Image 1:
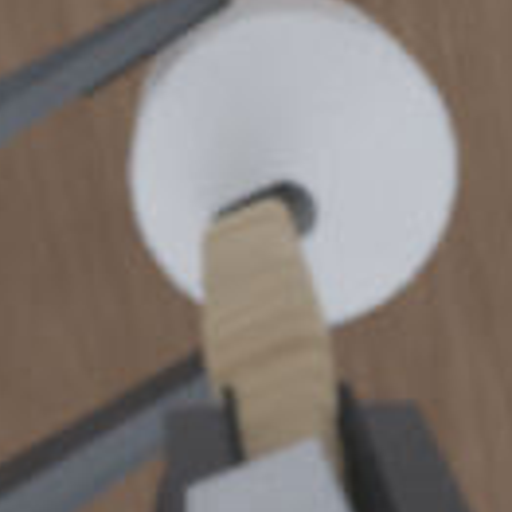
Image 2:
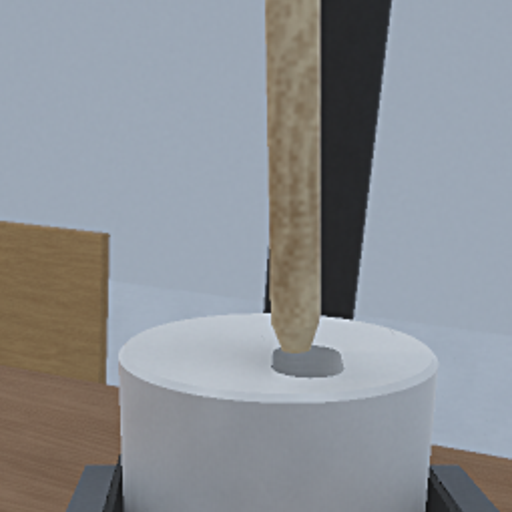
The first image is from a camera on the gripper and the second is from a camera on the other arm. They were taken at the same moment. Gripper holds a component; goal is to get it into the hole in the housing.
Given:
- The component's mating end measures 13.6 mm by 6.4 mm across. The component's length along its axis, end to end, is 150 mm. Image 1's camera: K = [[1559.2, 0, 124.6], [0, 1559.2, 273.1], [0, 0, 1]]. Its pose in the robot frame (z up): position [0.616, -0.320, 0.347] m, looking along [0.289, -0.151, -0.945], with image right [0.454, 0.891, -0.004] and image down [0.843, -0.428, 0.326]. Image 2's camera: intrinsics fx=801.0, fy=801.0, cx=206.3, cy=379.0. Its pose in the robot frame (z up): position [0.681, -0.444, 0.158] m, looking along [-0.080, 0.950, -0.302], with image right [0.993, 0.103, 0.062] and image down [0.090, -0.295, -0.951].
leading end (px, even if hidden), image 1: [244, 226]
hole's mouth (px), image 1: [262, 224]
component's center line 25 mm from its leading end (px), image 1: [251, 264]
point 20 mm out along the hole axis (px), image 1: [270, 260]
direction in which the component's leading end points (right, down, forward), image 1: [0.04, -0.23, 0.97]
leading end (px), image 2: [296, 345]
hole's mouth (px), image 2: [307, 360]
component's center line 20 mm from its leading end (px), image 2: [295, 197]
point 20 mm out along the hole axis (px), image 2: [312, 217]
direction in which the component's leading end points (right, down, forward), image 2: [0.04, 0.96, 0.28]
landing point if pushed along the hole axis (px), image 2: [296, 364]
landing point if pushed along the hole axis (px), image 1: [244, 221]
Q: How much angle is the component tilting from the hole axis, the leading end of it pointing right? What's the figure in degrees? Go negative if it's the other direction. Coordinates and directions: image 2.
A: 3
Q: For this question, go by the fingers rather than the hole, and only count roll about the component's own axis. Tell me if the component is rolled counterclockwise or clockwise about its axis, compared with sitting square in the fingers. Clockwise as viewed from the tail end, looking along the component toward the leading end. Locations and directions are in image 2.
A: counterclockwise
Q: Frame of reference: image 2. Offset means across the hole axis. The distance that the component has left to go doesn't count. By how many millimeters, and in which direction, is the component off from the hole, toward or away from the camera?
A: 2.3 mm toward the camera
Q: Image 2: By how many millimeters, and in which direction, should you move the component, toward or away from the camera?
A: 2.3 mm away from the camera
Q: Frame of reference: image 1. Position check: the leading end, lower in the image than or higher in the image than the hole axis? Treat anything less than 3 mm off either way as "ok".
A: ok
